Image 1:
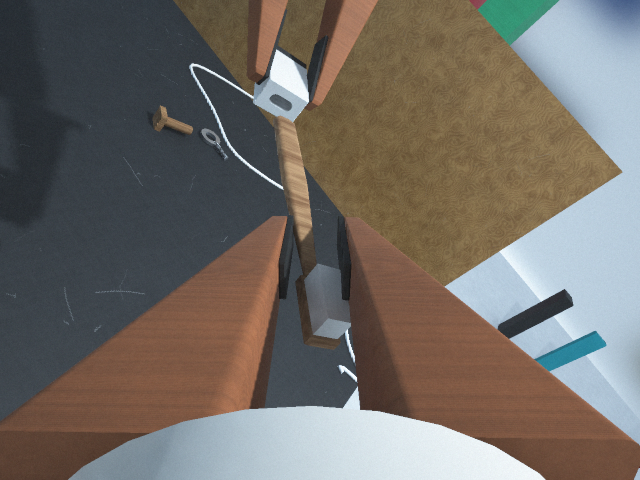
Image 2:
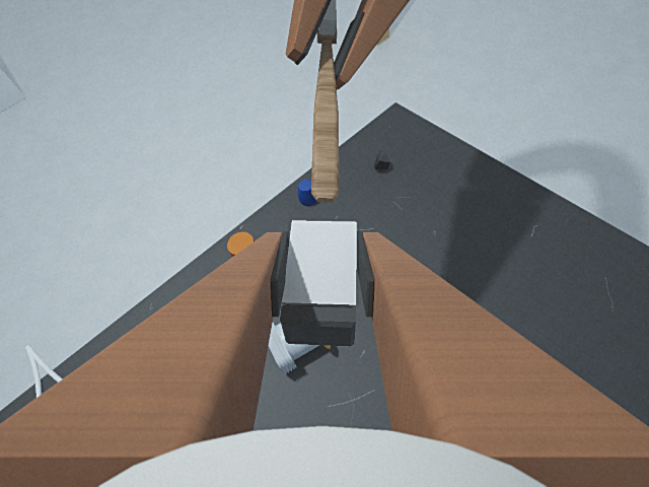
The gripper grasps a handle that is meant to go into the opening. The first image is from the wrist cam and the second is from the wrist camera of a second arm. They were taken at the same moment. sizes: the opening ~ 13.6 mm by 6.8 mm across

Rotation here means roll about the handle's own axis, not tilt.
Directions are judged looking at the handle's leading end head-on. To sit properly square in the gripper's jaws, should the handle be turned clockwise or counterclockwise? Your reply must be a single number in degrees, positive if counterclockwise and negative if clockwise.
-30
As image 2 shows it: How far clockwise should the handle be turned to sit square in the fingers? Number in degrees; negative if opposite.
30
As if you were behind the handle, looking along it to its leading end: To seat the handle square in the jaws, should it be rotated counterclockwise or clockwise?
Counterclockwise
